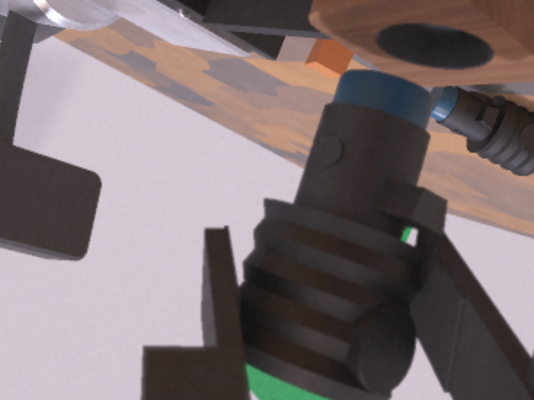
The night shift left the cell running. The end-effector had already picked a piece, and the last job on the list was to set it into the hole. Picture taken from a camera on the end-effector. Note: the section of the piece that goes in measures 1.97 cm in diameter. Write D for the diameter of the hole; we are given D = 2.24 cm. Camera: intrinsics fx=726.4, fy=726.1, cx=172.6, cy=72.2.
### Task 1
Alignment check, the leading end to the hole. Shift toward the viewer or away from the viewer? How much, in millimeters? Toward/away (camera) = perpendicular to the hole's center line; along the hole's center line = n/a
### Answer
Toward, 4.1 mm
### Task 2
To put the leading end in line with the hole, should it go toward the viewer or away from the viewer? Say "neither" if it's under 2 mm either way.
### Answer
Toward
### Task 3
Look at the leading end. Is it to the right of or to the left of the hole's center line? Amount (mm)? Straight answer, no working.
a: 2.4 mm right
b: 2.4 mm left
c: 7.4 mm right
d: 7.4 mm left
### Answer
d
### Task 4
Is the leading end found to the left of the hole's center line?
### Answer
Yes
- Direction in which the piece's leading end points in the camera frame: [0.34, -0.92, 0.21]
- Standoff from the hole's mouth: 8.7 mm
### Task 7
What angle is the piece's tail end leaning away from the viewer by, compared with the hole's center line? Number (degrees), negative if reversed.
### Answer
3
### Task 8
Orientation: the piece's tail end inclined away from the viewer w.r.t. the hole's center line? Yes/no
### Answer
Yes
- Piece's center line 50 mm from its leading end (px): [315, 322]
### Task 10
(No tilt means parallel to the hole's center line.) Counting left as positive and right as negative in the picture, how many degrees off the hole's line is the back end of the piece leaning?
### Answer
5°
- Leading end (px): [387, 86]
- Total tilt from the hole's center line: 6°
